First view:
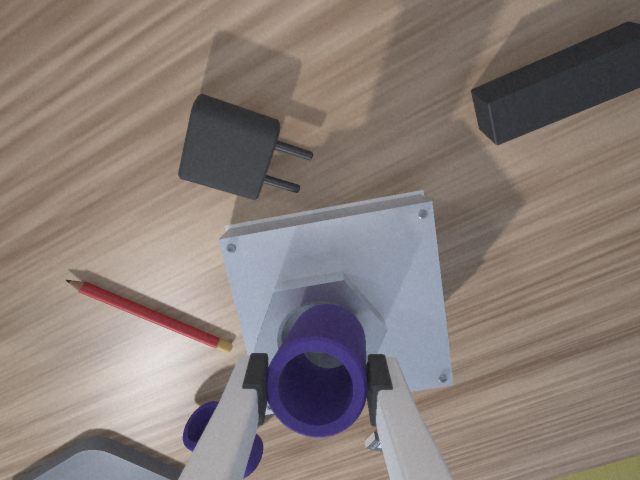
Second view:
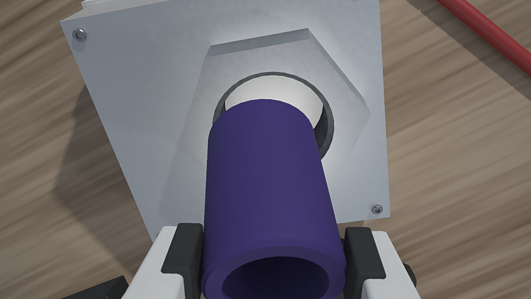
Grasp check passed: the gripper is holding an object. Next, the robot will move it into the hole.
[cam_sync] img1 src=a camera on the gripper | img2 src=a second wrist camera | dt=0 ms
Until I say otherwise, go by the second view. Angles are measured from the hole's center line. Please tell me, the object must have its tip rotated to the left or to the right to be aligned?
To the right.
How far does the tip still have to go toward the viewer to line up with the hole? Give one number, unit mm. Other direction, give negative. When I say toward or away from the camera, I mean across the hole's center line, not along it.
2.7
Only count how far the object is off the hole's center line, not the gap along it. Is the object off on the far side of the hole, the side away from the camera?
Yes
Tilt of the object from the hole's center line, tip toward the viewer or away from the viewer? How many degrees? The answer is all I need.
10.9° toward
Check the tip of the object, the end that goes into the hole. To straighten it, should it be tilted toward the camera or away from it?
Away from it
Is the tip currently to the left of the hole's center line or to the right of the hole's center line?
left
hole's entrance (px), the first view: (319, 340)
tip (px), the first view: (327, 341)
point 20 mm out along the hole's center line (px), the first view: (319, 362)
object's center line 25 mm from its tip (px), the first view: (323, 358)
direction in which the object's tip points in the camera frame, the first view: [0.10, -0.06, 0.99]
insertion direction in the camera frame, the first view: [0.00, -0.25, 0.97]
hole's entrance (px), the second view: (273, 130)
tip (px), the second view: (261, 143)
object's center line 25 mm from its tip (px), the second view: (266, 196)
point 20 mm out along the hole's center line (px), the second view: (272, 159)
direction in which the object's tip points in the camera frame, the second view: [-0.07, -0.66, 0.75]
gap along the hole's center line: 5.2 mm
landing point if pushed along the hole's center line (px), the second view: (262, 136)
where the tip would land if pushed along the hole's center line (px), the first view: (327, 336)
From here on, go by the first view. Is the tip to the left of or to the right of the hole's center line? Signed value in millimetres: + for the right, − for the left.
3.9
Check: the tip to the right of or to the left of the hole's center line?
right
